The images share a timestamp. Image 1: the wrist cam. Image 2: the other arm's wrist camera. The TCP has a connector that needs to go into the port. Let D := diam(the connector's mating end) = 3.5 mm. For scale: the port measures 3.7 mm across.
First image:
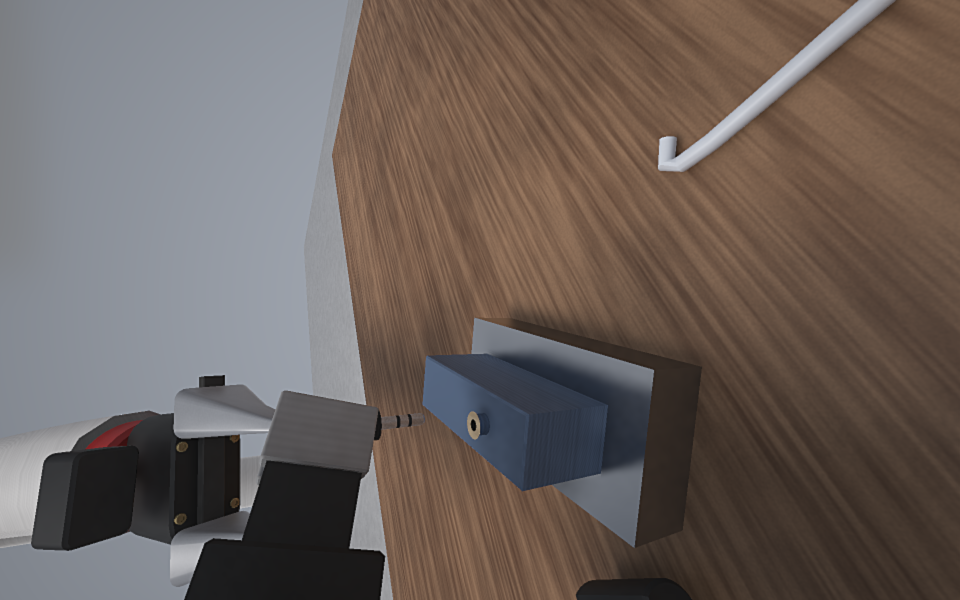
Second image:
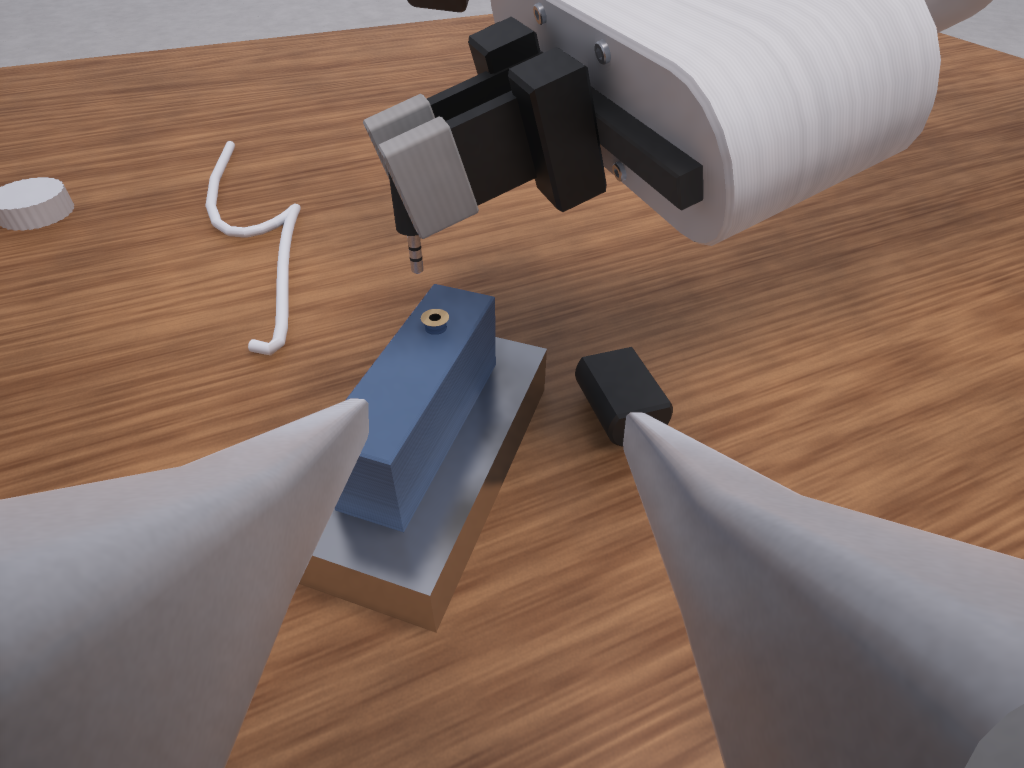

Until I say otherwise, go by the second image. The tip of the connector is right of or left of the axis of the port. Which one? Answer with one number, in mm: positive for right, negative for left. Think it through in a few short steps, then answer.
Tip at (417, 271), port at (434, 317)
Gap along the axis ≈ 16.7 mm
Pushed straight in, it lands at (422, 318)
Its miss has a component of 12.0 px left
Scale that way ≈ 3.33 px/mm
Offset = 12.0 / 3.33 = 3.6 mm
=> -3.6
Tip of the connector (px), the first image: (423, 418)
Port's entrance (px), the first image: (473, 425)
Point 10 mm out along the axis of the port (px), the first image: (444, 428)
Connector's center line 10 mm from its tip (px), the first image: (390, 422)
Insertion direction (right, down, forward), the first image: [0.87, 0.04, 0.48]
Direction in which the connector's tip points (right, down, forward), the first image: [0.87, 0.04, 0.48]
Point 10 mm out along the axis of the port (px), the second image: (432, 290)
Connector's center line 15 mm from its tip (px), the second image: (412, 224)
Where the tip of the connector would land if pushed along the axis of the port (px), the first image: (472, 413)
